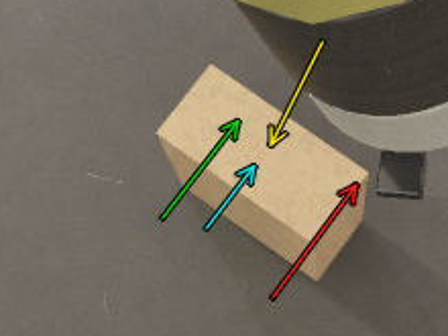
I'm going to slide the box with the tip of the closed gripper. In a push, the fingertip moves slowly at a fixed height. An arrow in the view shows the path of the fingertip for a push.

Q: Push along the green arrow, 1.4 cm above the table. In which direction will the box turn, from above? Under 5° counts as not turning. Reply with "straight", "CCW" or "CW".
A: CW
